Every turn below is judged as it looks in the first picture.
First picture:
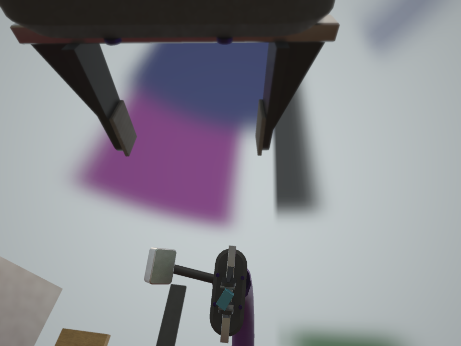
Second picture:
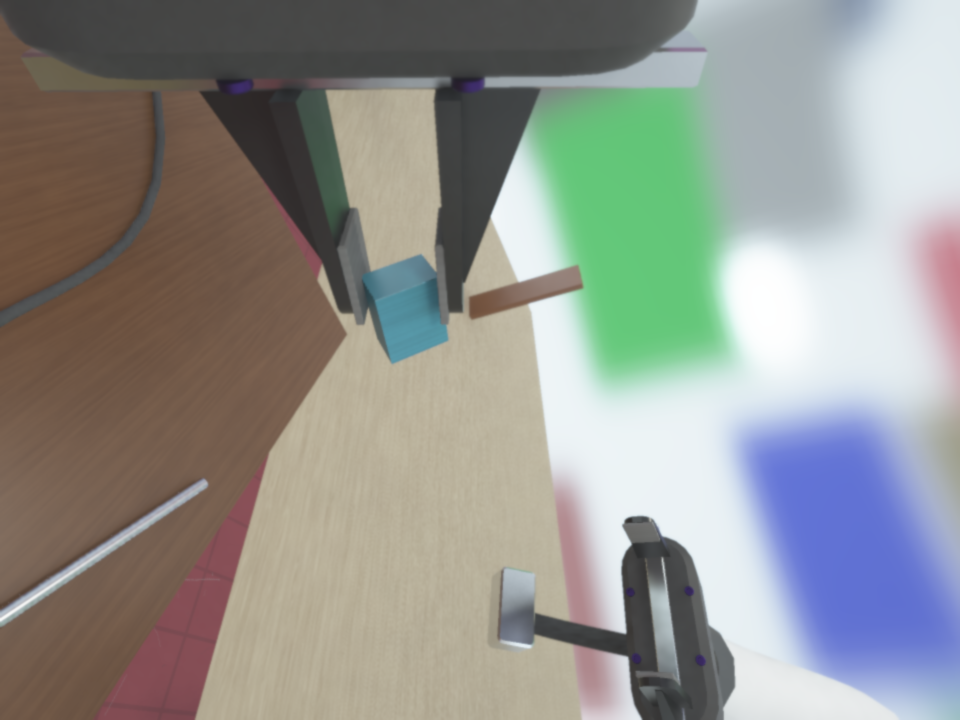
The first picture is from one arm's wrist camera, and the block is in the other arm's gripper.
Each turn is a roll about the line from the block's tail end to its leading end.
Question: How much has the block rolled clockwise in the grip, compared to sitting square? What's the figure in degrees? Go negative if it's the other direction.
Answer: 28
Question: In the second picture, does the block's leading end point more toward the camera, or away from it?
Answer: away
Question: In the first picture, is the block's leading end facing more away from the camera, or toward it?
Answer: toward
